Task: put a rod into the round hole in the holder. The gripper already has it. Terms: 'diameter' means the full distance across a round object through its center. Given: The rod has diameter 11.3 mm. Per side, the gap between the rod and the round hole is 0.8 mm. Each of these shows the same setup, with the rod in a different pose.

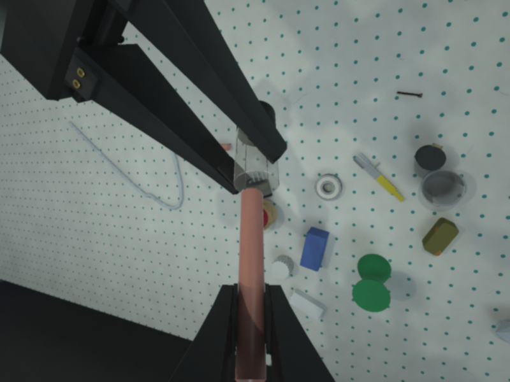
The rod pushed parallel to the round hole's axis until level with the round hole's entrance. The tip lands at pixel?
[252, 179]
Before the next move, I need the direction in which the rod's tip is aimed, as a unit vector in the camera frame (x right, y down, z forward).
[0.00, -0.83, 0.56]
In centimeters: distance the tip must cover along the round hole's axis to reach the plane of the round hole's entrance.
0.81 cm

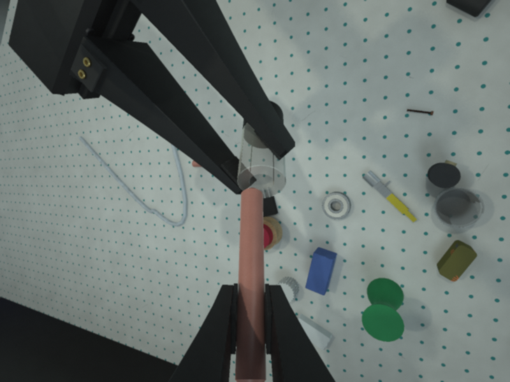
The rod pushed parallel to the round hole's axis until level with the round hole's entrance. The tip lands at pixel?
[252, 186]
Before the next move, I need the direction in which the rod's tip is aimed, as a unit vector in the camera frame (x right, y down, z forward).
[0.00, -0.83, 0.56]
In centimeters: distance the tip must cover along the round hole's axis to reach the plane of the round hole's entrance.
0.31 cm

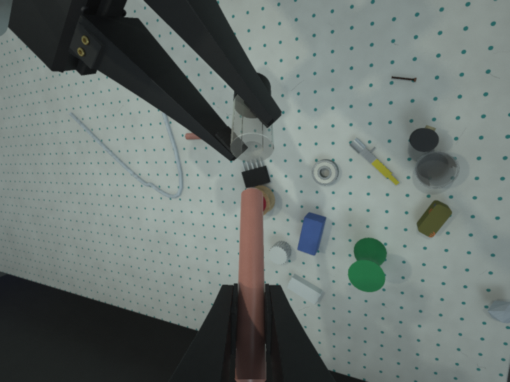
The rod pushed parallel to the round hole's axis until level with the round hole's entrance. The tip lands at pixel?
[252, 149]
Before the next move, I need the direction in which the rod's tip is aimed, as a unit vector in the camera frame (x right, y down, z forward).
[0.00, -0.83, 0.56]
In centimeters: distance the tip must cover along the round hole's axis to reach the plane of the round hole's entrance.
2.97 cm

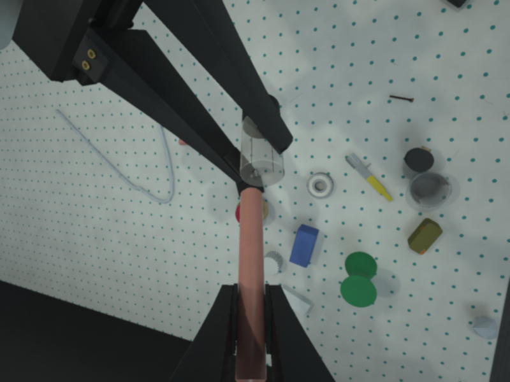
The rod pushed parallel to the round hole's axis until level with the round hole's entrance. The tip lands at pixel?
[251, 168]
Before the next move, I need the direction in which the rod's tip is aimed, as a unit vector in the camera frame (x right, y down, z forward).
[0.00, -0.83, 0.56]
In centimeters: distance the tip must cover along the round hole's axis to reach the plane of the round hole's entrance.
1.51 cm
